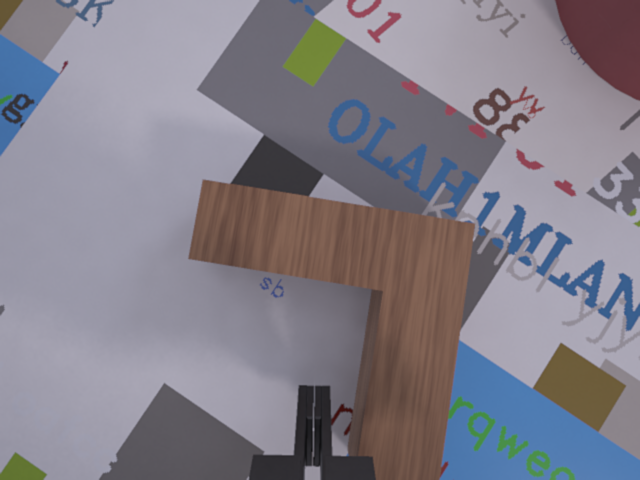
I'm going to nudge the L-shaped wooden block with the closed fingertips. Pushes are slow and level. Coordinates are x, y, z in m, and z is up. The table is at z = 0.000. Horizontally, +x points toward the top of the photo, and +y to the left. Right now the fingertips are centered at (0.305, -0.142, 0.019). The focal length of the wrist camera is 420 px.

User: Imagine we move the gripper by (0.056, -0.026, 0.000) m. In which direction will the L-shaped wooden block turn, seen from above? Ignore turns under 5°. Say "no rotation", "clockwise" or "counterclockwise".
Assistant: no rotation

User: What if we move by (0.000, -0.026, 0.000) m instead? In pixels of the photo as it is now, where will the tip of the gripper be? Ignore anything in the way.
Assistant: (387, 408)
